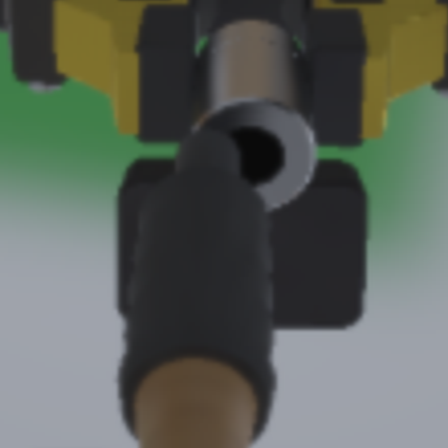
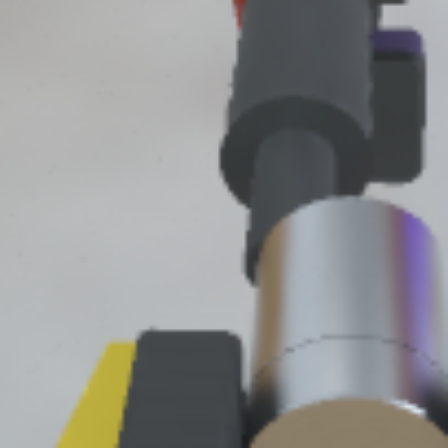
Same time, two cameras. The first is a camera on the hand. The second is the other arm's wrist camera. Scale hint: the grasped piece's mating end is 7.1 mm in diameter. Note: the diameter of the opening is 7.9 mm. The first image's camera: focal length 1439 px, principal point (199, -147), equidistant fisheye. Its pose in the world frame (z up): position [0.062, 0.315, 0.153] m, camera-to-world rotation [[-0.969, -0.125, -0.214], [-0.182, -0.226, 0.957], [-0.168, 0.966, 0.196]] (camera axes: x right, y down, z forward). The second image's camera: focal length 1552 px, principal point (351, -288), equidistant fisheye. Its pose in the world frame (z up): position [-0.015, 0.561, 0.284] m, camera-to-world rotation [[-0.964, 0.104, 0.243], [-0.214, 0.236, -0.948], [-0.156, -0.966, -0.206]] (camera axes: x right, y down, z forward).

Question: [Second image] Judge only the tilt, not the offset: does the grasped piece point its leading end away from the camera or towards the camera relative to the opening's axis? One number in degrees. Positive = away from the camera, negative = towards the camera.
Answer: -1

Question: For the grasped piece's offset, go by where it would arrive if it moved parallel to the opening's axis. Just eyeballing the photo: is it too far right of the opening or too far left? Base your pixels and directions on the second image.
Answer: It's too far left.

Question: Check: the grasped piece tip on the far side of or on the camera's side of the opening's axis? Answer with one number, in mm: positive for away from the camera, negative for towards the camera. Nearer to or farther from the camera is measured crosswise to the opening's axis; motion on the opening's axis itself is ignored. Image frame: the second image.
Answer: 0.3

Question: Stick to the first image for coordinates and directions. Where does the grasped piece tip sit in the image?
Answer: (207, 155)

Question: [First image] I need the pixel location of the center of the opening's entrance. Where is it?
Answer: (251, 156)

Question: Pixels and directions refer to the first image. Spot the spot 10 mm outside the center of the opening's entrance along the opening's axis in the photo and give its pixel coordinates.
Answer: (251, 198)

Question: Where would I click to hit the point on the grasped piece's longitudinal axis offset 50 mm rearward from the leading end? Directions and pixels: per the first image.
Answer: (195, 415)

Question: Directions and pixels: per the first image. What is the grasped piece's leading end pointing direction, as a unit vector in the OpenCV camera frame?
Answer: [0.02, -0.24, 0.97]

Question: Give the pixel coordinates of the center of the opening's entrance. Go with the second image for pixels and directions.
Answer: (351, 269)

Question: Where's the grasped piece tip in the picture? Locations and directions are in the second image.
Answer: (288, 268)

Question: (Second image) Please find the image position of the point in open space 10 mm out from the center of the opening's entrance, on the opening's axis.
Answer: (351, 200)

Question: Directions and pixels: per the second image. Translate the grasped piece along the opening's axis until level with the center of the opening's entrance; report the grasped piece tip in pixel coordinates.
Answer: (287, 270)

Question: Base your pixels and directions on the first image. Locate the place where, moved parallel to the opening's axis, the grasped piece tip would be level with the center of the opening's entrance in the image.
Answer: (207, 154)
